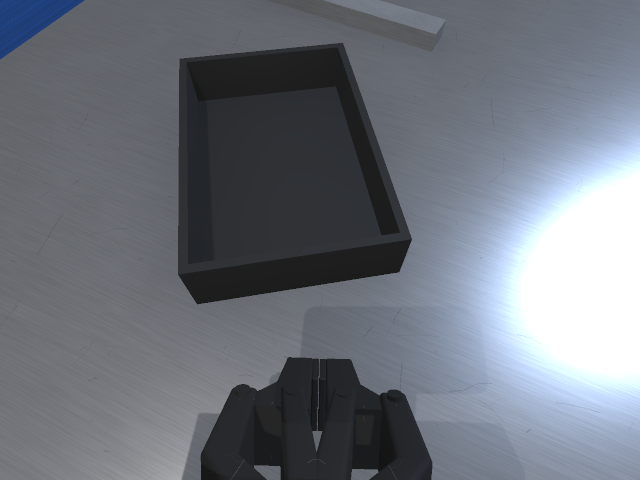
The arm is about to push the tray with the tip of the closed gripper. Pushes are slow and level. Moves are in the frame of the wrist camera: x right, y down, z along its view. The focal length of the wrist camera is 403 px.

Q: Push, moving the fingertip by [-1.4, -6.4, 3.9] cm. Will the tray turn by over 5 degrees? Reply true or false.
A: false
